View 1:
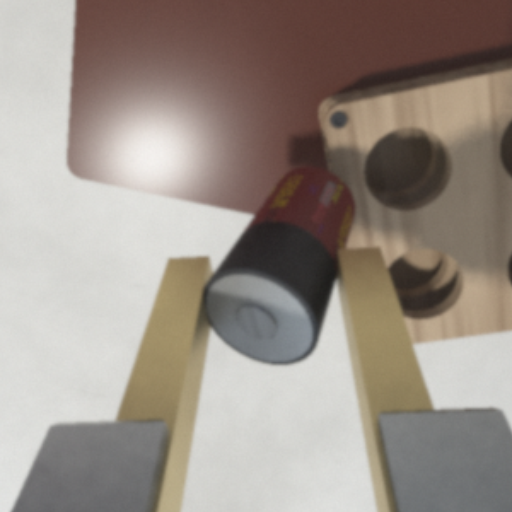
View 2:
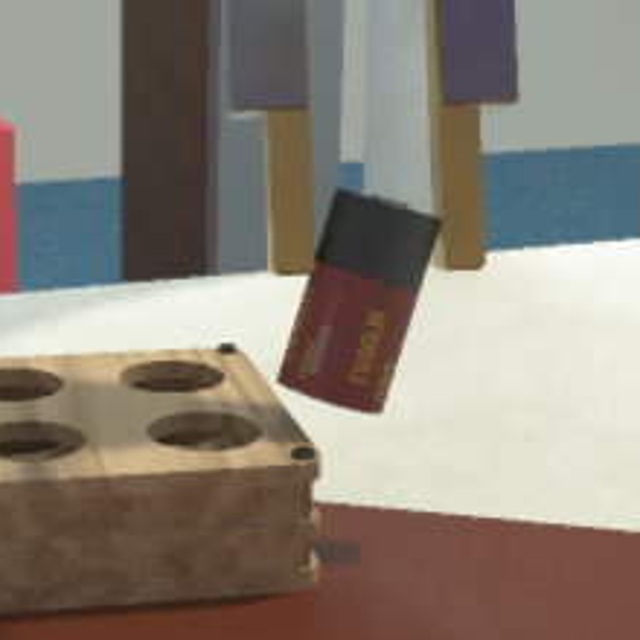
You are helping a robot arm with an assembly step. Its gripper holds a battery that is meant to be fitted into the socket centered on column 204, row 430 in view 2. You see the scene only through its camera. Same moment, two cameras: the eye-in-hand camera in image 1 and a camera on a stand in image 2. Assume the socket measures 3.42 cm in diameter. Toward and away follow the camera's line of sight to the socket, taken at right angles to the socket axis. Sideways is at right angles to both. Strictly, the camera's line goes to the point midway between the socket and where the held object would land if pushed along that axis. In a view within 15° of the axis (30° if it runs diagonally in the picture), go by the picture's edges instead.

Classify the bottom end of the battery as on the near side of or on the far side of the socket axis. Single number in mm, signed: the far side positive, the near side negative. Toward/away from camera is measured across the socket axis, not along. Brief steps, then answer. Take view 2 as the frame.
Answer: View 2: tip at (328, 398), socket at (204, 430)
View 1: tip at (313, 204), socket at (407, 170)
Let g be the gap along the axis, d the offset away from view 2's camera, and s the offset to the right in view 2
s ≈ 36.5 mm
In view 2 it looks 10.3 mm out along the axis: 0.94 g + 0.34 d - 0.01 s = 10.3
In view 1 it looks 34.3 mm across the axis (down is positive): 0.76 d + 0.65 s = 34.3
Solving: g = 6.3 mm, d = 13.9 mm
=> 13.9
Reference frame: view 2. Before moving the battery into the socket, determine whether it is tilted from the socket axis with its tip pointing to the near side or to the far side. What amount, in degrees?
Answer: 11° to the near side
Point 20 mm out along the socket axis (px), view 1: (423, 185)
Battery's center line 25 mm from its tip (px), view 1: (295, 241)
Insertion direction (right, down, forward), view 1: [0.05, -0.27, 0.96]
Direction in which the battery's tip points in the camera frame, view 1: [0.33, -0.42, 0.84]
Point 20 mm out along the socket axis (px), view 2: (205, 365)
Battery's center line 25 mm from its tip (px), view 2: (353, 318)
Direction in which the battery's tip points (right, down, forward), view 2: [-0.29, 0.96, 0.05]
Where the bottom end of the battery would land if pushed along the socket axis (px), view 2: (328, 418)
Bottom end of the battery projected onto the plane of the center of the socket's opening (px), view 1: (312, 198)
